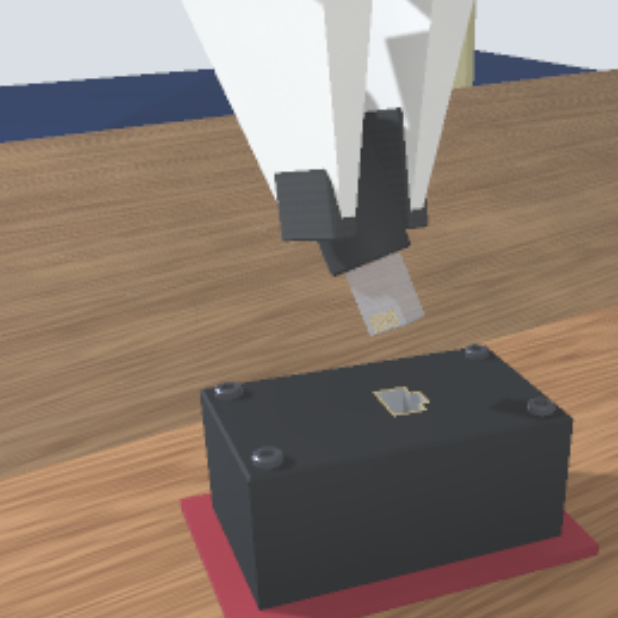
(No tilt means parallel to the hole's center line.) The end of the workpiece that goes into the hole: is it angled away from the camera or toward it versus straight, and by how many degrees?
Toward the camera, 18°
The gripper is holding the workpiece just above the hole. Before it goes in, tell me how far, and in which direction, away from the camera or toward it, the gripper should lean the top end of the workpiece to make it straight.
18 degrees, toward the camera
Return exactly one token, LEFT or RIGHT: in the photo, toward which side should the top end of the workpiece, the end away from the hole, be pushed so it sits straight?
RIGHT
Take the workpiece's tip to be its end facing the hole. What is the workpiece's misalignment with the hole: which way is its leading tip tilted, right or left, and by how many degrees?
Right, 22 degrees
